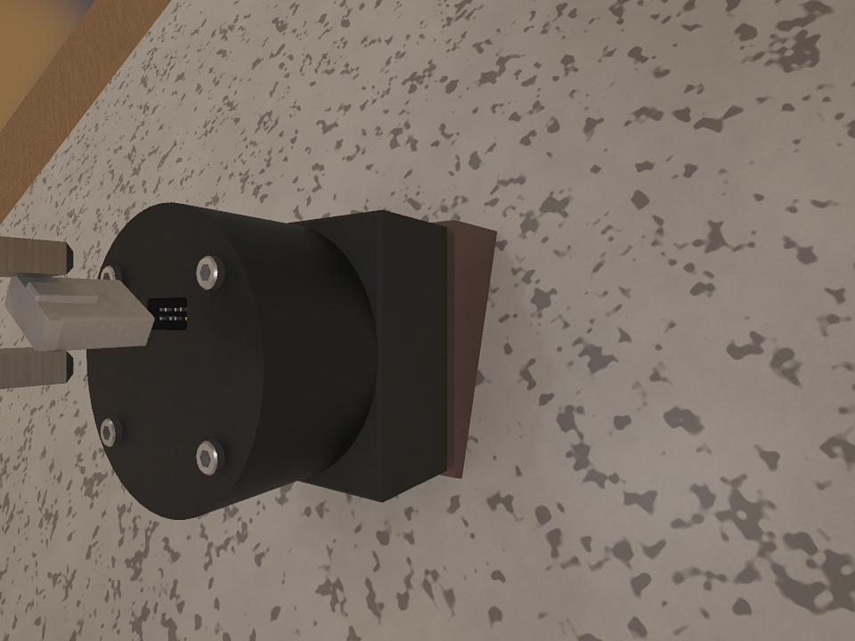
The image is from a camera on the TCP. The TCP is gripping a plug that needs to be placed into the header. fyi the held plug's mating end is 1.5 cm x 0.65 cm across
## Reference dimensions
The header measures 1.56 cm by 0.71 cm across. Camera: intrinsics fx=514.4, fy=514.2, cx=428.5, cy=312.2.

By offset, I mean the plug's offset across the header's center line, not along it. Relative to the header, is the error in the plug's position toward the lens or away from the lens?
Toward the lens

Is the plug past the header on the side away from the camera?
No

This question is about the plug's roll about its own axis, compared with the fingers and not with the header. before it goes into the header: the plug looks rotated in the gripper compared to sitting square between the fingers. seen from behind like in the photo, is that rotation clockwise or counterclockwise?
clockwise

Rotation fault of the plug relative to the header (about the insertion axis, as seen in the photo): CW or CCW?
CW

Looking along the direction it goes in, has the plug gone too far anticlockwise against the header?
No
